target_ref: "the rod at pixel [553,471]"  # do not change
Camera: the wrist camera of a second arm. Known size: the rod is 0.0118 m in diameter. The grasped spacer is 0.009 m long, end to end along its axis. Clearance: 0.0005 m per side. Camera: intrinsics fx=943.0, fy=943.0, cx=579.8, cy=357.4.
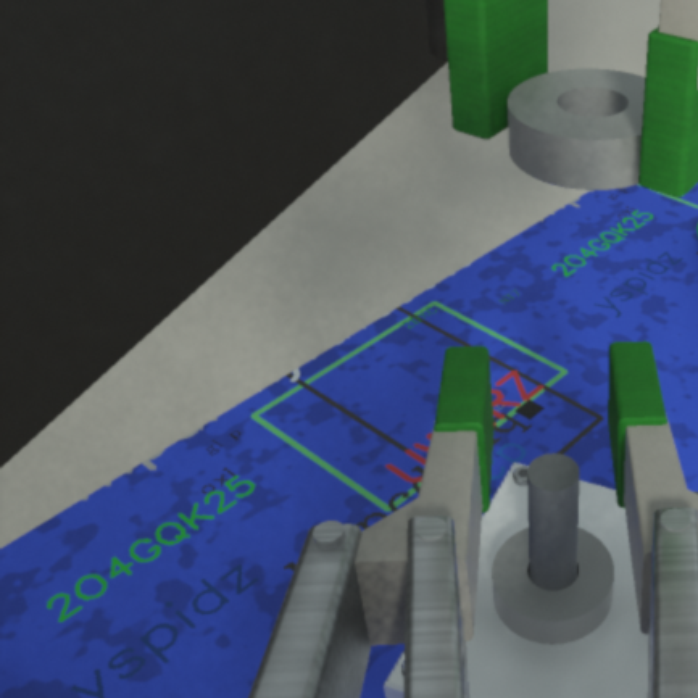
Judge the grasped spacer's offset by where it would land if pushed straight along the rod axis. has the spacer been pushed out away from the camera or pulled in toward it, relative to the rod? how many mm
pushed out away from the camera, 10 mm

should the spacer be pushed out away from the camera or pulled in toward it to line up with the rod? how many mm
pulled in toward the camera, 10 mm

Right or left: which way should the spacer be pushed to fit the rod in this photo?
It should be pushed to the left.

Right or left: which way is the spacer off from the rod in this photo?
It's off to the right.
